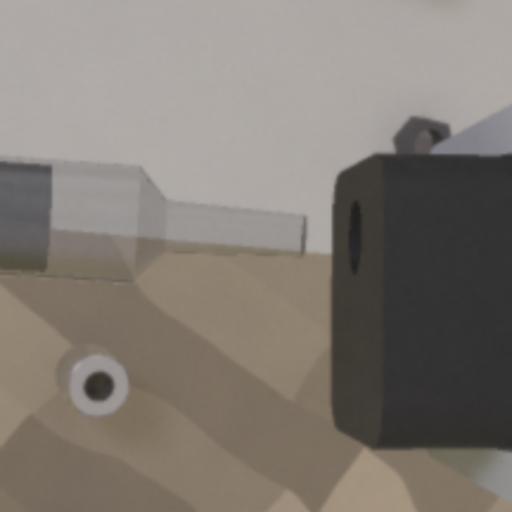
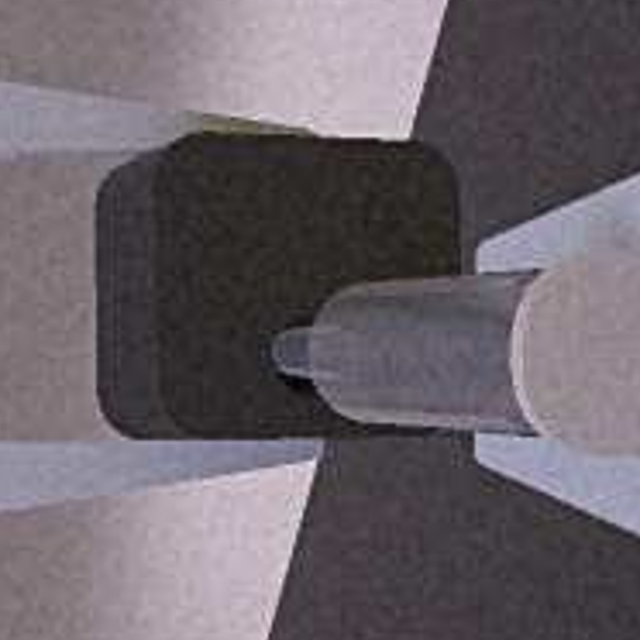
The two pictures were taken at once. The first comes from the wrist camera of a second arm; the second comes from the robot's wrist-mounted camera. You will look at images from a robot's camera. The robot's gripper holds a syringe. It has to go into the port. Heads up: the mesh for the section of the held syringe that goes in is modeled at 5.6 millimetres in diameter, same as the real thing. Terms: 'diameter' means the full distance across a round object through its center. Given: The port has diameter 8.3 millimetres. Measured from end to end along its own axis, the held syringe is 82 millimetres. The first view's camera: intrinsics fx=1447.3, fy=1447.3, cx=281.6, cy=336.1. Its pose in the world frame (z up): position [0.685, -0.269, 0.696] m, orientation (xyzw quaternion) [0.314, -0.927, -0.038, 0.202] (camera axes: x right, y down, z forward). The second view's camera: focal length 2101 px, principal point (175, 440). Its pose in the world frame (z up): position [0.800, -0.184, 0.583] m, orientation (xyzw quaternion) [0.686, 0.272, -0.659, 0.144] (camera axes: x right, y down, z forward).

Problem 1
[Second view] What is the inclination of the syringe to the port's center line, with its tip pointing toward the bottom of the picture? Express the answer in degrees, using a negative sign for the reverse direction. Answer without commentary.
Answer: -3

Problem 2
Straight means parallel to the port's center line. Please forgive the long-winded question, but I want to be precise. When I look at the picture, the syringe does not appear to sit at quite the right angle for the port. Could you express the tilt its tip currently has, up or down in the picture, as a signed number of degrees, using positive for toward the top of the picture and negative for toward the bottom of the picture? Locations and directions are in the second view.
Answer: +3°

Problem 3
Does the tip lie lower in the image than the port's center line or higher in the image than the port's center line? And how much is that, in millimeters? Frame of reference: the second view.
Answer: 1 mm higher

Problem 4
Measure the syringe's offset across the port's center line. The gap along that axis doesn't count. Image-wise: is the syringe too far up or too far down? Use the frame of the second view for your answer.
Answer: Too far up

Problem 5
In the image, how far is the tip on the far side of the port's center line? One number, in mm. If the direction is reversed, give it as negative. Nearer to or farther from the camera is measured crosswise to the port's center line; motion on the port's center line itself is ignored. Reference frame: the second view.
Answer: -5

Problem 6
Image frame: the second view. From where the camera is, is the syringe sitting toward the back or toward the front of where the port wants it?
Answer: front

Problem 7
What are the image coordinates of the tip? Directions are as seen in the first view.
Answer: (304, 236)

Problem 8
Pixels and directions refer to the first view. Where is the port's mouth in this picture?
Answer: (355, 236)

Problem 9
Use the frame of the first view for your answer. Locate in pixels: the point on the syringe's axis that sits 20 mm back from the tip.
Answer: (113, 223)

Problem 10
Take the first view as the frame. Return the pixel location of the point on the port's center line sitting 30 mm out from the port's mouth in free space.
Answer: (77, 233)

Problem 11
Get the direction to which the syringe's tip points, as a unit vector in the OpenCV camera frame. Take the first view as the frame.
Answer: [0.99, 0.06, 0.11]

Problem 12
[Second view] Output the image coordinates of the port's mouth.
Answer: (313, 357)

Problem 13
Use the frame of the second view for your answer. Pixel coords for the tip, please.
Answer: (293, 351)

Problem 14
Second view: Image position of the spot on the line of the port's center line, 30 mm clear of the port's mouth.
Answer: (449, 340)

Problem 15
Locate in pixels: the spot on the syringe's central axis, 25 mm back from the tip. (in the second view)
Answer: (409, 352)

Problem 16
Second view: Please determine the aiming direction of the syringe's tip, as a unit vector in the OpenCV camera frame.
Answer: [-0.34, -0.04, 0.94]

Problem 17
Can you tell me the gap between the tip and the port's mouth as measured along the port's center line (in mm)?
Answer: 6

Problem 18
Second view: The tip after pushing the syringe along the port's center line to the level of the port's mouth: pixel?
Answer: (269, 355)

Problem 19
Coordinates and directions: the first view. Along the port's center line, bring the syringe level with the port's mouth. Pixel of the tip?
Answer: (362, 236)
